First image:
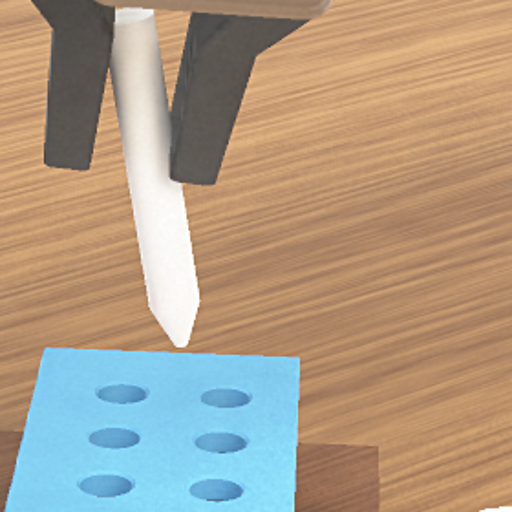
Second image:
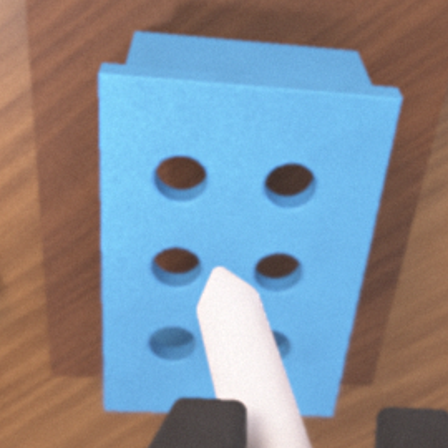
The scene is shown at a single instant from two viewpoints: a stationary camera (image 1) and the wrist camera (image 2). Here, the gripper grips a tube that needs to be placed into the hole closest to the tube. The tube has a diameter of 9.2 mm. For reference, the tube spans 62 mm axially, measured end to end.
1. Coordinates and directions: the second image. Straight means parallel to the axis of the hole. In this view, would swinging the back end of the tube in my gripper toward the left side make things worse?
No

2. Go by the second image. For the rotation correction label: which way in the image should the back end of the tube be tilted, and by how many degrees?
Left, 10°

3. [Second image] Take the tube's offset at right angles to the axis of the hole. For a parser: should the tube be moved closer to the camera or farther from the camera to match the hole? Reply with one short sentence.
It should be moved farther from the camera.

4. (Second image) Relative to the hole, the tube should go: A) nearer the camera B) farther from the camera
B
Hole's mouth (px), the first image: x=216, y=488
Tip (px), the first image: x=181, y=344
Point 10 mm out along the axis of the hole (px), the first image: x=217, y=439
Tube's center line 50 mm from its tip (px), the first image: x=138, y=84
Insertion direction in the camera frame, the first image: [0.00, 0.89, 0.45]
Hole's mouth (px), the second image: x=180, y=180
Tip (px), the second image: x=219, y=273
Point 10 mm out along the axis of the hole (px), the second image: x=178, y=209
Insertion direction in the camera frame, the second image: [-0.08, -0.54, 0.84]
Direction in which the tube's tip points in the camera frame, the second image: [-0.25, -0.53, 0.81]
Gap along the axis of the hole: 0.029 m
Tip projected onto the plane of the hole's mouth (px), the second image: x=219, y=176
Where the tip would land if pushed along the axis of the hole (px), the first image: x=178, y=489

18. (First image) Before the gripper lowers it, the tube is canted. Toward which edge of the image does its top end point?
Left
